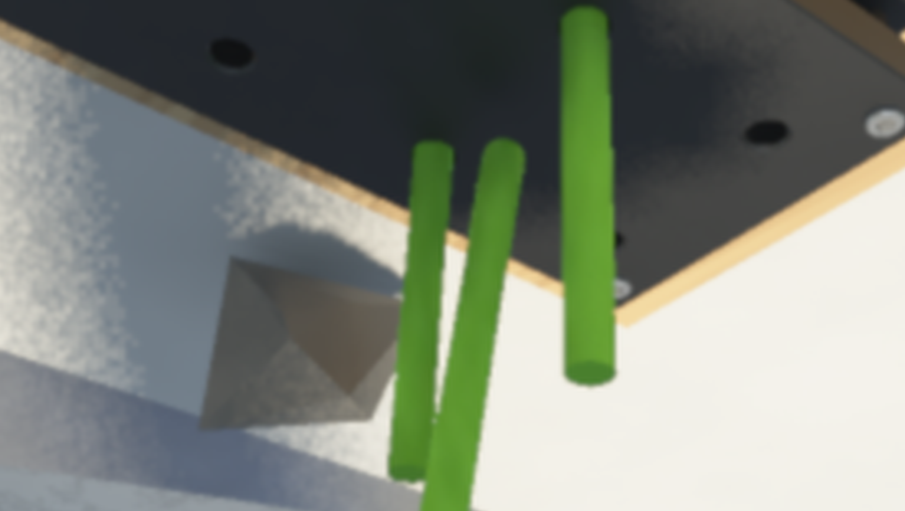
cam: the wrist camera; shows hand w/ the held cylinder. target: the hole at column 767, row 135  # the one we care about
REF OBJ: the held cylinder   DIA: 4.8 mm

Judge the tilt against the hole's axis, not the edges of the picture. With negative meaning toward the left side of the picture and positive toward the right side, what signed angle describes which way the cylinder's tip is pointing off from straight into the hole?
+5.3°

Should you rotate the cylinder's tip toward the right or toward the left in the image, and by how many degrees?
Toward the left, 5.3°

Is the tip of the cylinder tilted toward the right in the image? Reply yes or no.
yes

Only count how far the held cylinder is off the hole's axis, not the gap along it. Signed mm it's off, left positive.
30.1 mm

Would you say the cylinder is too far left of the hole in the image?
Yes

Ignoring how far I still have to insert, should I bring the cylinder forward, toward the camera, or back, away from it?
I should bring it back.

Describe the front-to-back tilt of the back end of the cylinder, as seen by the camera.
Leaning toward the camera

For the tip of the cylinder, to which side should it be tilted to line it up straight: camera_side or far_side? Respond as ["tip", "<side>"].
["tip", "camera_side"]

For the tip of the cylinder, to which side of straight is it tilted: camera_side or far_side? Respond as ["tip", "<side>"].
["tip", "far_side"]
